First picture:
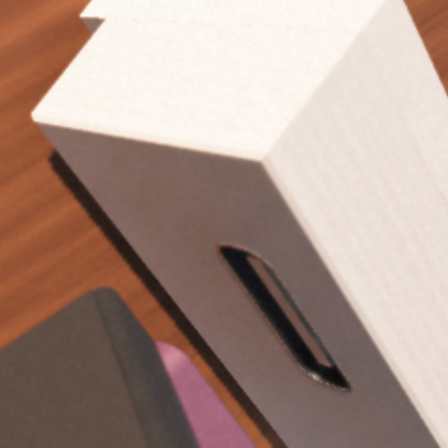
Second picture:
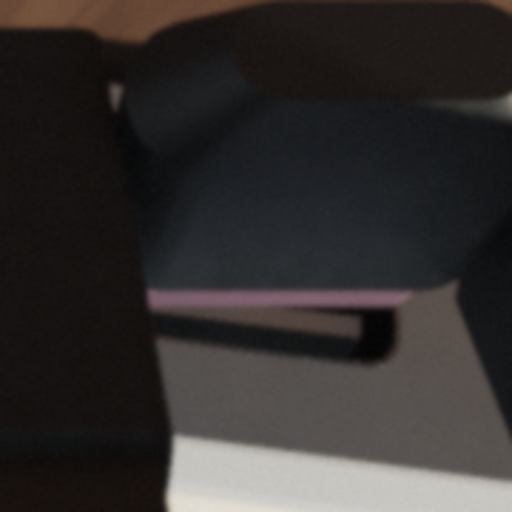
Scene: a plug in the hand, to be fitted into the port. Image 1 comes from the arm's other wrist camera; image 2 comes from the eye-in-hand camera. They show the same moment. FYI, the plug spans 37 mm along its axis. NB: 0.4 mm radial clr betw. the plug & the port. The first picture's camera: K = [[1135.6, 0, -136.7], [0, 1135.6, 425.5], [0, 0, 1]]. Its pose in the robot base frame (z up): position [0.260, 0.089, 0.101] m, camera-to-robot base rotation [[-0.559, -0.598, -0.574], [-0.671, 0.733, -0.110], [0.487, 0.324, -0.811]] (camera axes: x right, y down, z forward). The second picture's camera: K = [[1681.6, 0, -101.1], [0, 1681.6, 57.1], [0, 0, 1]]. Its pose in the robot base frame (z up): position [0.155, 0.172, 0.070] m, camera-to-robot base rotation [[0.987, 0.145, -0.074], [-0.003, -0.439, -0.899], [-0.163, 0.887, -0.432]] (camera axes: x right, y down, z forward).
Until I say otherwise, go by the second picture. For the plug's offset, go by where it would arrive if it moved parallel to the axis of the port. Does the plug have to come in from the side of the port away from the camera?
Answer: No
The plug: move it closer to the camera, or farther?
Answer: Farther
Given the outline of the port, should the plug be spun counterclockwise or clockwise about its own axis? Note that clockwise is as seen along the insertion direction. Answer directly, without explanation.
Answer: Clockwise
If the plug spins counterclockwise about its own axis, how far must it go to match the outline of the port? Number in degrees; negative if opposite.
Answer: -9
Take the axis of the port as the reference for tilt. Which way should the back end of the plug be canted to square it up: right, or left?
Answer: It should be canted left.
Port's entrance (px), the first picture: [286, 320]
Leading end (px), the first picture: [222, 419]
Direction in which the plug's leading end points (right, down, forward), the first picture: [0.68, -0.73, 0.11]
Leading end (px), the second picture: [255, 270]
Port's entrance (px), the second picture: [244, 309]
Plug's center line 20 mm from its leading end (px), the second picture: [314, 167]
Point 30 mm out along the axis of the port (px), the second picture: [283, 165]
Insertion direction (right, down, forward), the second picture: [0.10, 0.45, 0.89]
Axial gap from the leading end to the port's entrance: 12.3 mm
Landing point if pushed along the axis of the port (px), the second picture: [241, 321]
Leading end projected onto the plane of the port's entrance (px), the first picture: [295, 324]
